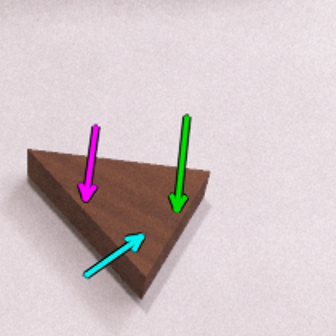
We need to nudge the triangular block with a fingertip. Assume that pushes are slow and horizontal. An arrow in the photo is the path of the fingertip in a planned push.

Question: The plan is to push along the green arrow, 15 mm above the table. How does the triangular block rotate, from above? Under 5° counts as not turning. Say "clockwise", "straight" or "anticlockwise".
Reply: clockwise
